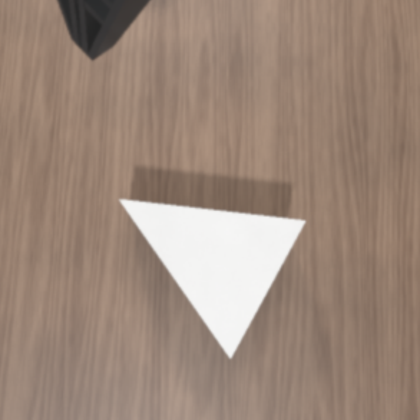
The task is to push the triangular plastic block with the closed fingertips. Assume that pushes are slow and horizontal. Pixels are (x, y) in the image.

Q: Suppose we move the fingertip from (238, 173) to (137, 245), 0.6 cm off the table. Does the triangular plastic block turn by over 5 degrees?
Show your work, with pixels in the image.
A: In the image, it goes mostly left.
The center of mass is at (214, 258).
The push's line passes above the center of mass.
Pushing left, above the center of mass, turns it counterclockwise.
Answer: Yes.
